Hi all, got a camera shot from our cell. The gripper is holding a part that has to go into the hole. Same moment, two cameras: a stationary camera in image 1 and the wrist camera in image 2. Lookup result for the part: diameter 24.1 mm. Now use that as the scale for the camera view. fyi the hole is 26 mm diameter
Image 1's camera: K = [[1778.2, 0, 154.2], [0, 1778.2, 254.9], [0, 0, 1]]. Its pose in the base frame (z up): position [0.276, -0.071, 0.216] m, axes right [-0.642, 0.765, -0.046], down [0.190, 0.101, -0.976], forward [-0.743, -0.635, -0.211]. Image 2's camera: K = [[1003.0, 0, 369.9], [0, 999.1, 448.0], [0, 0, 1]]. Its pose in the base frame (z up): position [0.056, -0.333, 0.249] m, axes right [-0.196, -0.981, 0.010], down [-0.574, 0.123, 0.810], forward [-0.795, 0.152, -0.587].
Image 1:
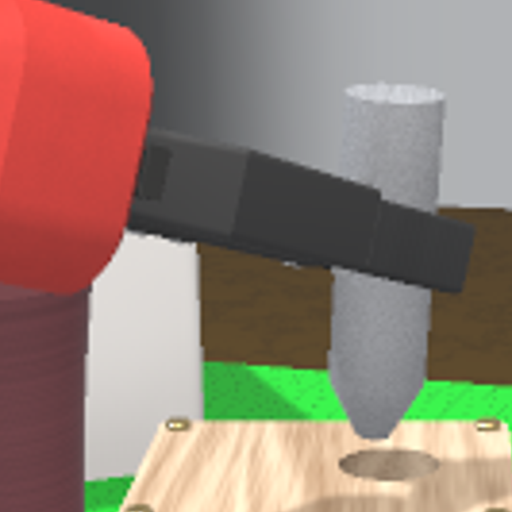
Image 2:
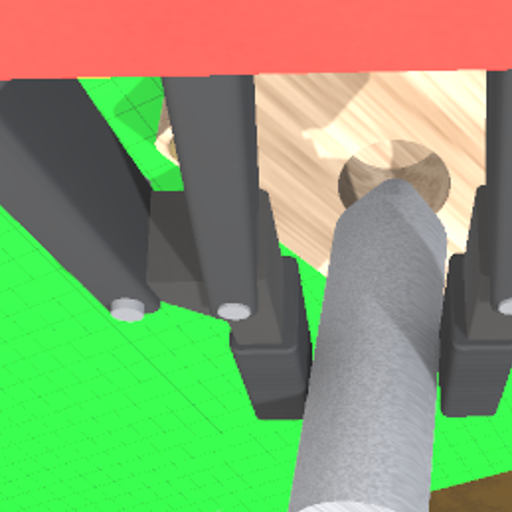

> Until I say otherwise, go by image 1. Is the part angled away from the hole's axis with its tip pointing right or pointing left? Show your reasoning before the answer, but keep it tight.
Tip at (372, 433)
50 mm back along its center line: (385, 245)
If it were straight, that would be at (368, 241)
The difference has a component of 16.2 px right
At about 4.06 px/mm, that's 16.2 / 4.06 = 4.0 mm
Its tail end leans asin(4.0 / 50) = 5° that way, so its tip points left
Final answer: left
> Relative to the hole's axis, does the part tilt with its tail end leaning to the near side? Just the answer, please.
yes
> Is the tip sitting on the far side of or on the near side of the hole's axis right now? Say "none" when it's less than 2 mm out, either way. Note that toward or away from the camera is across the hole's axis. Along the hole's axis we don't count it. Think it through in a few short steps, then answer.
Image 1: tip at (372, 433), hole at (389, 463)
Image 2: tip at (395, 194), hole at (394, 186)
Let g be the gap along the axis, d the offset away from image 1's camera, and s the offset to the right in image 1
s ≈ -4.0 mm
In image 1 it looks 7.7 mm out along the axis: 0.95 g + 0.33 d = 7.7
In image 2 it looks 0.3 mm across the axis (right is positive): 0.67 d - 0.75 s = 0.3
Solving: g = 9.5 mm, d = -4.0 mm
Final answer: near side
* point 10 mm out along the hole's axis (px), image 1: (388, 426)
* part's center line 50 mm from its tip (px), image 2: (375, 367)
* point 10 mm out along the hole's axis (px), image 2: (395, 215)
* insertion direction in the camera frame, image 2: [-0.01, -0.81, 0.59]
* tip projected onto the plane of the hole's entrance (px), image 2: (394, 166)
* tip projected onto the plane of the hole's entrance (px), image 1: (373, 469)
